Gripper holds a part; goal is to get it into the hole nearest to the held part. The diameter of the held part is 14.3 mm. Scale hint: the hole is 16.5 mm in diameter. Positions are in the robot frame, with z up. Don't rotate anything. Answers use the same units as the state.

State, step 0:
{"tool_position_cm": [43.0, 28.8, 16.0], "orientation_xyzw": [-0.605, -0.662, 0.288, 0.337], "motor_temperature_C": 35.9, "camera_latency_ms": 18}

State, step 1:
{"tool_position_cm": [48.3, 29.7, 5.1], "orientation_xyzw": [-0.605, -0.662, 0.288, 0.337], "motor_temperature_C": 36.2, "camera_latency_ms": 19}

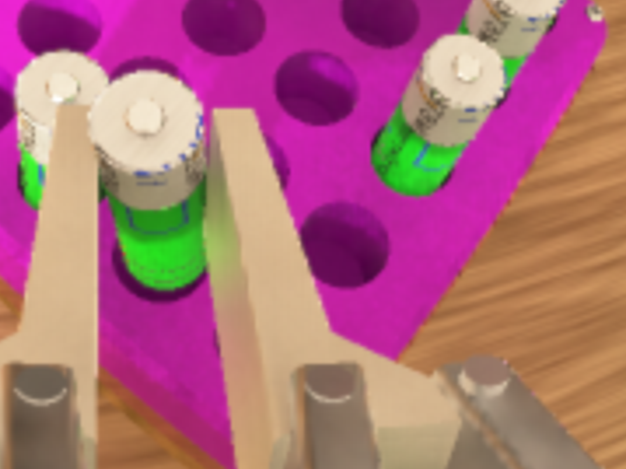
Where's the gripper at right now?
[48.3, 29.7, 5.1]
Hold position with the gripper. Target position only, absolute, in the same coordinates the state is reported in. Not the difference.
[48.3, 29.7, 5.1]
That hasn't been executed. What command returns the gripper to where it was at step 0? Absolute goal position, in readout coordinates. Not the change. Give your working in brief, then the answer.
Now at [48.3, 29.7, 5.1]
Move by [-5.3, -0.9, 10.9]
x: 48.3 - 5.3 = 43.0
y: 29.7 - 0.9 = 28.8
z: 5.1 + 10.9 = 16.0
So: [43.0, 28.8, 16.0]
